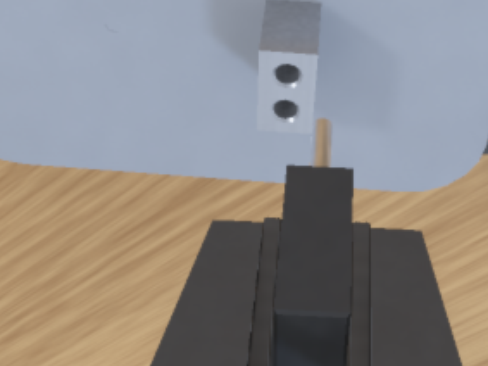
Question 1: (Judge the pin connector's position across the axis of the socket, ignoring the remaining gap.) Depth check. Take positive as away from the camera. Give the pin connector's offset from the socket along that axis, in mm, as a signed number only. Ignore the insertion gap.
-2.9

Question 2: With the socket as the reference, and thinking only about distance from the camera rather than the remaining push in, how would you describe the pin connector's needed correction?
Further from the camera

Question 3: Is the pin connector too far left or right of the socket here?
right

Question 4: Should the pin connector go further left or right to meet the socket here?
left

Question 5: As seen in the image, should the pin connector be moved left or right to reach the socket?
Left
